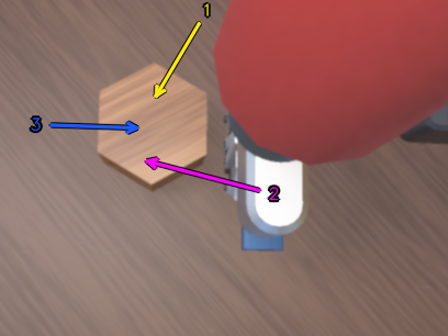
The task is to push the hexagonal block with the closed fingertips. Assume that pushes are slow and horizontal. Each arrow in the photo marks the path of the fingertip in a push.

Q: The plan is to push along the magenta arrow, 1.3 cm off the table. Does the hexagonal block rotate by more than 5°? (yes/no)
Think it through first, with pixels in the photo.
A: The push goes from (259, 190) to (147, 161).
In the photo, it goes mostly left.
The center of mass is at (153, 129).
The push's line passes below the center of mass.
Pushing left, below the center of mass, turns it clockwise.
Answer: yes
